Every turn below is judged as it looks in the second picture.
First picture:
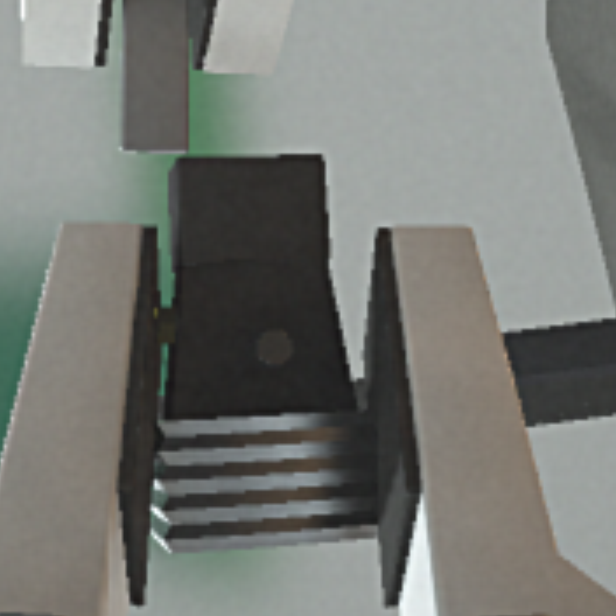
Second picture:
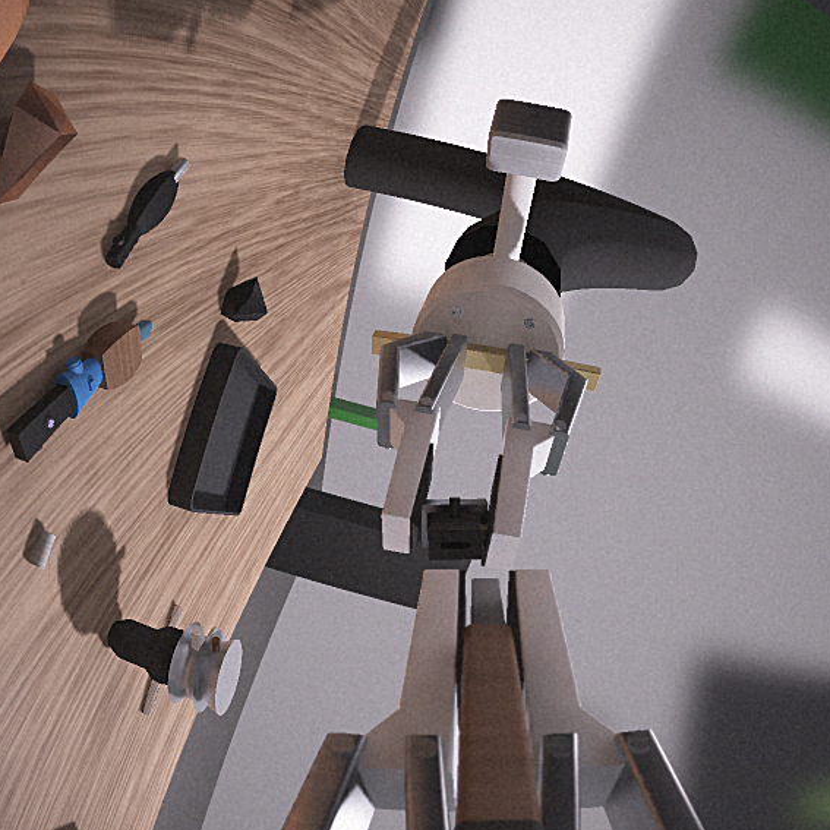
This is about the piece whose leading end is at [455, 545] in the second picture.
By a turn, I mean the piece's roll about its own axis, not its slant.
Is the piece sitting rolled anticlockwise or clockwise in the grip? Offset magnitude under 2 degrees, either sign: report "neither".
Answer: Anticlockwise
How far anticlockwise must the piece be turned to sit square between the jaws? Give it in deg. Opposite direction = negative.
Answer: -10
